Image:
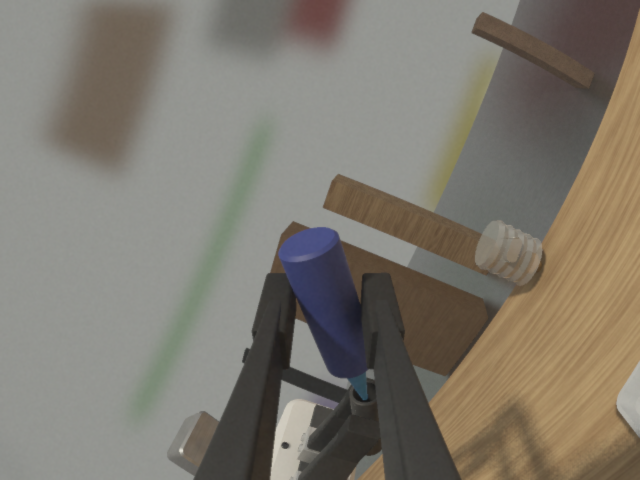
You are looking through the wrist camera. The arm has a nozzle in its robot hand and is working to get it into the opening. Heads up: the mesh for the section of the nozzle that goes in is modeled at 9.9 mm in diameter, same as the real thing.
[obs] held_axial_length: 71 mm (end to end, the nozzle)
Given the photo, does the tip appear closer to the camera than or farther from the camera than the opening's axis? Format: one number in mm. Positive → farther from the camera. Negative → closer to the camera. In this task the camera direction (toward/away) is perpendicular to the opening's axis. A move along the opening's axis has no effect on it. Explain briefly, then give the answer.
Tip at [364, 398], opening at [365, 392]
Gap along the axis ≈ 2.8 mm
Pushed straight in, it lands at [365, 402]
Its miss has a component of 10.0 px closer to the camera
Scale that way ≈ 1.94 px/mm
Offset = 10.0 / 1.94 = 5.2 mm
Answer: -5.2
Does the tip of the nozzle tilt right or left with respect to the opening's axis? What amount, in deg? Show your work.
Tip at [364, 398]
50 mm back along its center line: [328, 300]
If it were straight, that would be at [355, 295]
The difference has a component of 26.9 px left
At about 3.33 px/mm, that's 26.9 / 3.33 = 8.1 mm
Its rear end leans asin(8.1 / 50) = 9° that way, so its tip points right
Answer: Right, 9 degrees
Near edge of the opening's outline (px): [366, 402]
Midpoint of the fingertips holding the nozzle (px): [328, 292]
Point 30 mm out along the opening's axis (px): [361, 339]
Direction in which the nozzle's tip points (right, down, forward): [0.29, 0.85, 0.44]
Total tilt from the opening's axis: 9 degrees
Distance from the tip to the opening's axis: 5.2 mm
